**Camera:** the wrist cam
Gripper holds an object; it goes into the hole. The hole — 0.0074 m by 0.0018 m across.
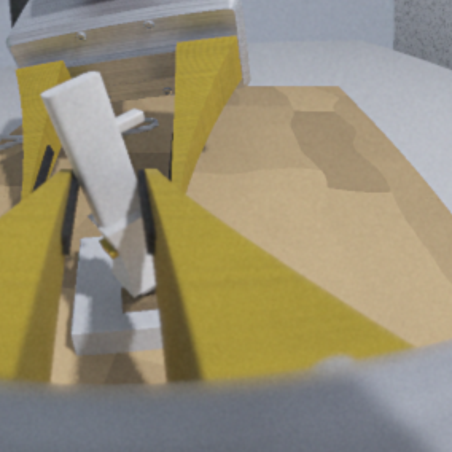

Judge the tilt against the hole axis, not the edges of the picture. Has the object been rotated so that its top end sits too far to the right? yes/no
no

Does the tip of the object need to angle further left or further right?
Further left

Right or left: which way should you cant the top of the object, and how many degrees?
Right, 12.5 degrees

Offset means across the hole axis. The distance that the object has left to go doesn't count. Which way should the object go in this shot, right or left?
It should go left.

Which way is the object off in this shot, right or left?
It's off to the right.

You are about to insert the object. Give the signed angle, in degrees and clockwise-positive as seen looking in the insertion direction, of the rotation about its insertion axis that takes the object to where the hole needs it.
+24.9°

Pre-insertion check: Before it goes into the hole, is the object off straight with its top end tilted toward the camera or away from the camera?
Its top end is tilted 2.3° toward the camera.

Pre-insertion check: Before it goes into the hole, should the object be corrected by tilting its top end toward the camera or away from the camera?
Its top end should be tilted 2.3° away from the camera.

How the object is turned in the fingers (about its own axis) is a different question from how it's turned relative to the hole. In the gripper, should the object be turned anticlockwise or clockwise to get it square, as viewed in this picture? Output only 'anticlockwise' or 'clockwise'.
clockwise
